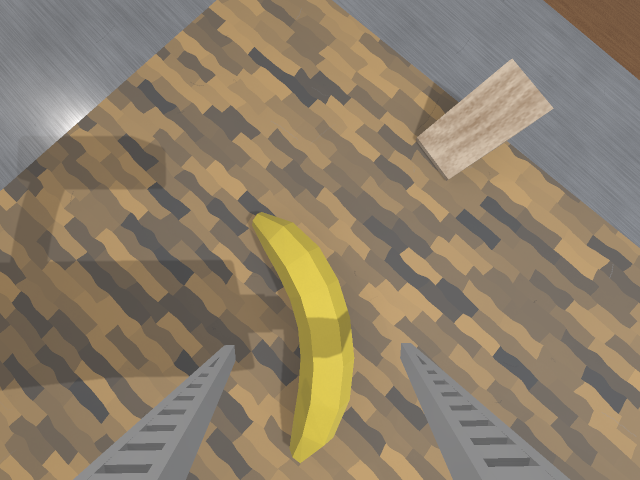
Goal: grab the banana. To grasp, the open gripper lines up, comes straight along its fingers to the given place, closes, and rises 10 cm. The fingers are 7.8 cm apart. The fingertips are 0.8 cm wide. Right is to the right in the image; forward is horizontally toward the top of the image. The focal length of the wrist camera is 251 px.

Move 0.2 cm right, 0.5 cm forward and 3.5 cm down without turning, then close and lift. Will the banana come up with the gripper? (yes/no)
yes
